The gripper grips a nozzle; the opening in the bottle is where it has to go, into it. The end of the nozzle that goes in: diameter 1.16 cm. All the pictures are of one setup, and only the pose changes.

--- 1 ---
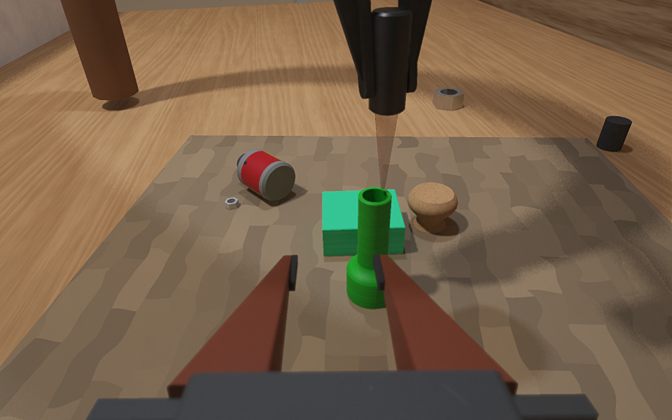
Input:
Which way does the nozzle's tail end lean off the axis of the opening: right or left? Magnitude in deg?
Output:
0°
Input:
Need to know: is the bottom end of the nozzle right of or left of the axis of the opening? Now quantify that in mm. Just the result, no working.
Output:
4.0 mm right
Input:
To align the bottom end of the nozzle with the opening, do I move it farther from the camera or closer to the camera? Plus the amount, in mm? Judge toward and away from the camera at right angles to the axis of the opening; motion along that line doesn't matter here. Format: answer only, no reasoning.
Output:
4.0 mm closer
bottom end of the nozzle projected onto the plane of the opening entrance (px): (382, 191)
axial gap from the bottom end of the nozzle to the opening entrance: 2.1 mm

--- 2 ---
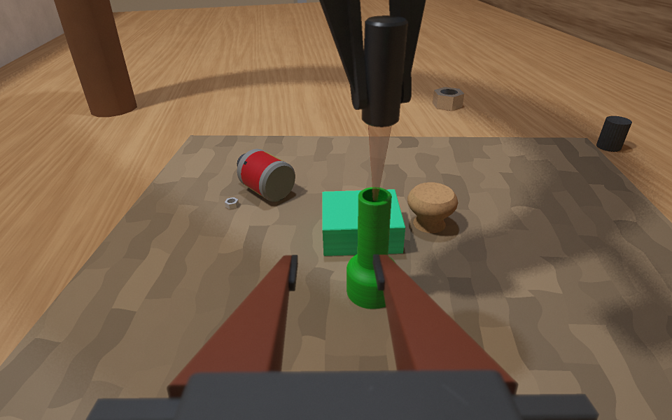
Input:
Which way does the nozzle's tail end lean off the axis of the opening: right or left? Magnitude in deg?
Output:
1° right
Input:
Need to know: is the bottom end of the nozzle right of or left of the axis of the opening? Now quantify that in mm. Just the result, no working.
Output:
0.2 mm right
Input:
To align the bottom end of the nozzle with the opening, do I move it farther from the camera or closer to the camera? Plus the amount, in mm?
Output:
4.6 mm farther
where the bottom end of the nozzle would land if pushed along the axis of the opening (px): (375, 200)
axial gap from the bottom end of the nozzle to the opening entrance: 0.2 mm

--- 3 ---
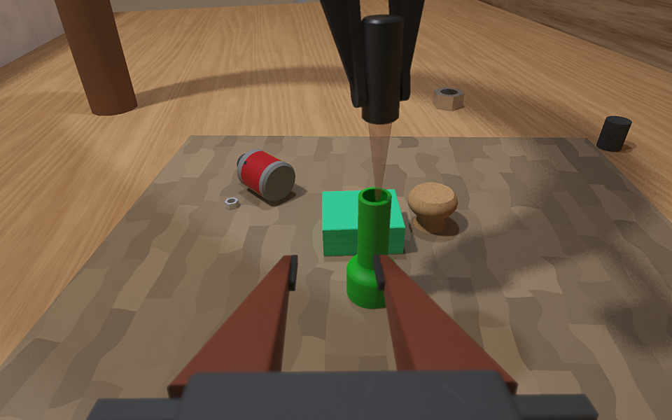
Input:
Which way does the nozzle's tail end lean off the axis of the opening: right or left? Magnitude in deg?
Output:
1° left
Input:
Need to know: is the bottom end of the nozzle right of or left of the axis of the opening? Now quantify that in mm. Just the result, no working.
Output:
1.8 mm right
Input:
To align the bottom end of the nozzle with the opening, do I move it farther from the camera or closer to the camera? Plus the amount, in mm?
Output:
4.6 mm farther
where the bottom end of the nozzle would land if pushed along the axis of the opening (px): (378, 200)
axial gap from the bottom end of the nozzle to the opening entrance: 0.4 mm

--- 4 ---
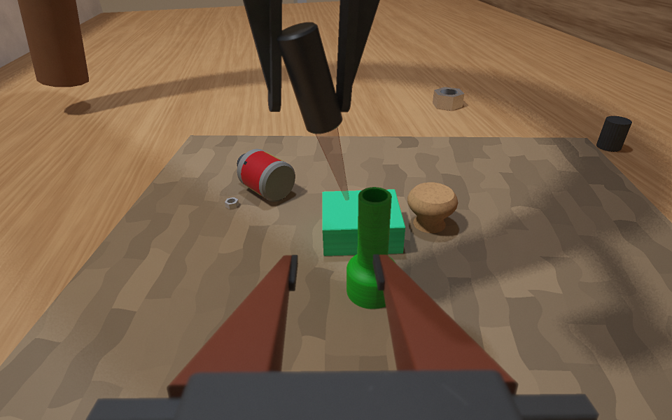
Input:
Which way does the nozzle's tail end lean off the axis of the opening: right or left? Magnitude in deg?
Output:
13° left
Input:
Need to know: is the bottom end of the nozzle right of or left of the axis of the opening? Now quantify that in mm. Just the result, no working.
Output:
14.6 mm left
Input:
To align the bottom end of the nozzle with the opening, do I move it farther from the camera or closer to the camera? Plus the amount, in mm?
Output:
5.6 mm farther
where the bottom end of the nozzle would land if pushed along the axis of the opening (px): (347, 200)
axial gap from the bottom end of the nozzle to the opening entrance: 0.9 mm

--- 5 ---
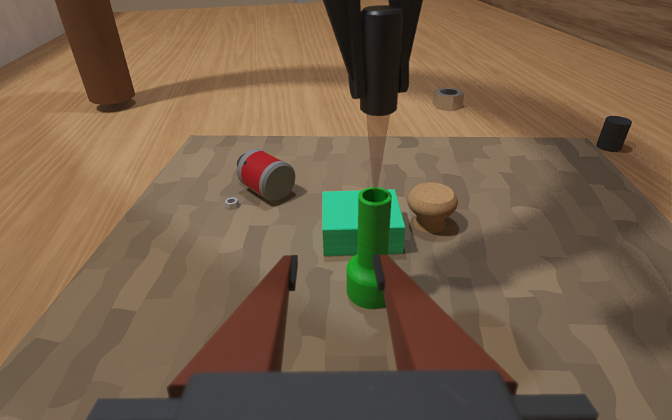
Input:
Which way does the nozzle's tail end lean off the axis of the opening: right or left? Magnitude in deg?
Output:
0°
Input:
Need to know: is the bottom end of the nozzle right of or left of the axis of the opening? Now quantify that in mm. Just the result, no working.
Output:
0.0 mm
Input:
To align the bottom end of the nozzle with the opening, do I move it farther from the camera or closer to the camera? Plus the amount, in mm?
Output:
0.0 mm
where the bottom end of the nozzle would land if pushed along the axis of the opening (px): (374, 195)
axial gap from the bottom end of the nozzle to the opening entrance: 3.4 mm

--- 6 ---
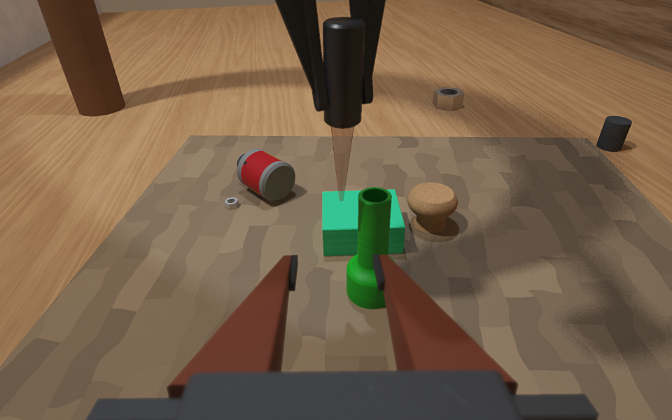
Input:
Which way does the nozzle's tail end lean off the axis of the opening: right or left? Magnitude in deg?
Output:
2° right
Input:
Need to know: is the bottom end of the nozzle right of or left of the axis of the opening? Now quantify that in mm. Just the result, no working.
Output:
17.8 mm left
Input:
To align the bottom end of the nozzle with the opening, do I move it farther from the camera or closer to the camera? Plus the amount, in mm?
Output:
5.1 mm farther
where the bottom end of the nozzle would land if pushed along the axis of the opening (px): (341, 200)
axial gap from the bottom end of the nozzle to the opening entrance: 0.2 mm

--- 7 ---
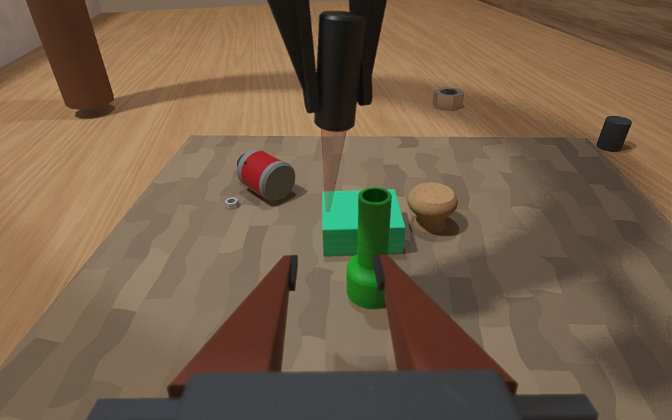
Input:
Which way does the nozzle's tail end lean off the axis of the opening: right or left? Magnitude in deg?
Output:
5° right
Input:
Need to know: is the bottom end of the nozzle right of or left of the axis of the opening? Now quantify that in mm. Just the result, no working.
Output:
24.0 mm left
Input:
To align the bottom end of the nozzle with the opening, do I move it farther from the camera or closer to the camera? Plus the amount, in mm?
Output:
22.7 mm farther
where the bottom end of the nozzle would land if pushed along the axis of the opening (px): (328, 220)
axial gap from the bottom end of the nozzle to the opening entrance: 5.3 mm

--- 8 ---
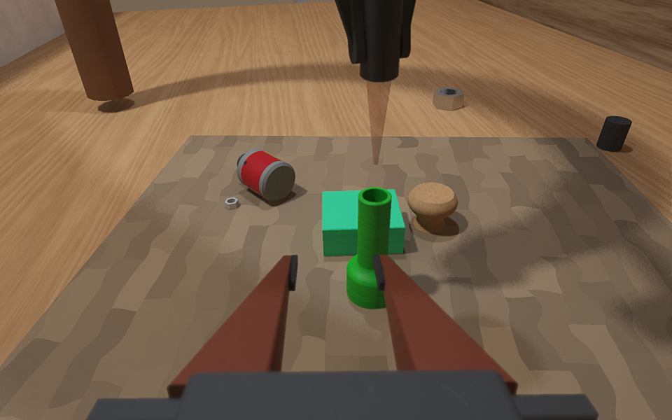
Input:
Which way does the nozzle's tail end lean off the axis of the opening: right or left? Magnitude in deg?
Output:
0°
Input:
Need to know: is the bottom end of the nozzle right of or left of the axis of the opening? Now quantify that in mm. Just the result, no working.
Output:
0.3 mm left
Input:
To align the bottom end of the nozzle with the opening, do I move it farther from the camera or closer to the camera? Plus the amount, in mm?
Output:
0.5 mm closer
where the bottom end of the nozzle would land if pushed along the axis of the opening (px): (374, 194)
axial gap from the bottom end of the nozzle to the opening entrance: 18.7 mm
